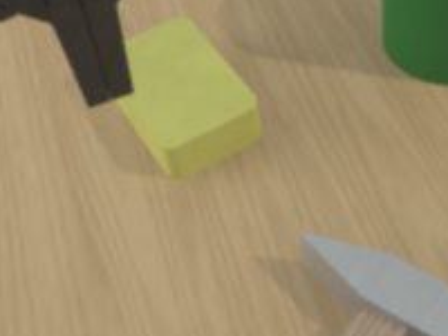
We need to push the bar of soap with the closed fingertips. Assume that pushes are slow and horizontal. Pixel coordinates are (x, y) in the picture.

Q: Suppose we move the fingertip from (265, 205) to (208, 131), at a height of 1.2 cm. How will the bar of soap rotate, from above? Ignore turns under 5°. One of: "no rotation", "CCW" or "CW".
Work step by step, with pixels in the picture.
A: In the picture, it goes mostly up.
The center of mass is at (179, 94).
The push's line passes through the center of mass.
Pushing up, through the center of mass, slides it with almost no turn.
Answer: no rotation
